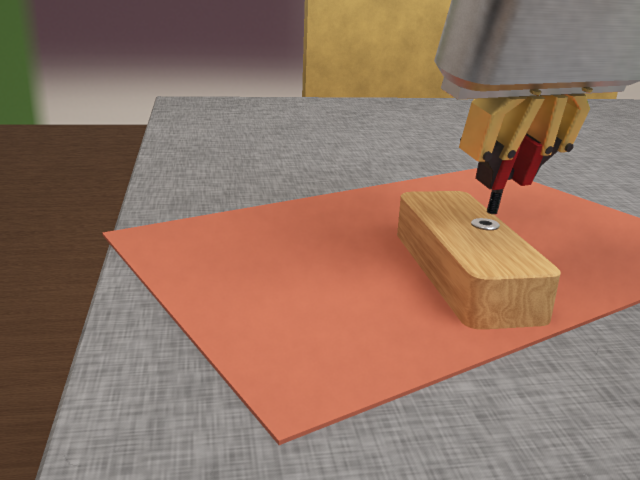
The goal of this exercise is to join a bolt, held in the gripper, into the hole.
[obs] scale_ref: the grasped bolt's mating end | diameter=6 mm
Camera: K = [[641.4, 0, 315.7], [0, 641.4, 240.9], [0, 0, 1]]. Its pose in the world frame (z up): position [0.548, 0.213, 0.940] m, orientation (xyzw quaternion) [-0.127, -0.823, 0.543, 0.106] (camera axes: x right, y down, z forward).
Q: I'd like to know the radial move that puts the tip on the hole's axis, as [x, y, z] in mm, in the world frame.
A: [3.5, 0.9, 0.0]

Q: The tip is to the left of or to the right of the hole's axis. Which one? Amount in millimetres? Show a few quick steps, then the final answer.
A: Tip at x=491, y=212, hole at x=485, y=222
Gap along the axis ≈ 5.2 mm
Pushed straight in, it lands at x=490, y=221
Its miss has a component of 4.6 px to the right
Scale that way ≈ 1.97 px/mm
Offset = 4.6 / 1.97 = 2.3 mm
So: right, 2.3 mm

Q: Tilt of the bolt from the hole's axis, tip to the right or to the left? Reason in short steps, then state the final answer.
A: Tip at x=491, y=212
10 mm back along its center line: x=496, y=194
If it were straight, that would be at x=494, y=194
The difference has a component of 1.7 px to the right
At about 2.0 px/mm, that's 1.7 / 2.0 = 0.8 mm
Its upper end leans asin(0.8 / 10) = 5° that way, so its tip points to the left
So: left

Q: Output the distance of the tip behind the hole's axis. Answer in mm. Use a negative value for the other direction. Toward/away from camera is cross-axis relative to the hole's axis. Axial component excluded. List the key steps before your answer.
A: Tip at x=491, y=212, hole at x=485, y=222
Gap along the axis ≈ 5.2 mm
Pushed straight in, it lands at x=490, y=221
Its miss has a component of 1.8 px away from the viewer
Scale that way ≈ 0.65 px/mm
Offset = 1.8 / 0.65 = 2.8 mm
So: +2.8

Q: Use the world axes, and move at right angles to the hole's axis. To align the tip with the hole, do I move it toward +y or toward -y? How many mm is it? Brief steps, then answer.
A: Move to the right ≈ -2.3 mm, along [-0.81, 0.58, 0.00]
Move away from the viewer ≈ -2.7 mm, along [-0.58, -0.81, 0.00]
y: -2.3 × 0.58 + -2.7 × -0.81 = 0.9 mm
So: +y, 0.9 mm

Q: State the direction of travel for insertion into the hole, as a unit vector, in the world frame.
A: [0.00, 0.00, -1.00]

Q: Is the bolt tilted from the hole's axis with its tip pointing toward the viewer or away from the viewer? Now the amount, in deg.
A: away, 3°

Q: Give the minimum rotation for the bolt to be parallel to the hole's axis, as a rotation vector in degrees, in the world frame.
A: [5, 2, 0]
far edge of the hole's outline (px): x=485, y=220
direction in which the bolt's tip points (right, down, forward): [-0.10, 0.89, 0.45]
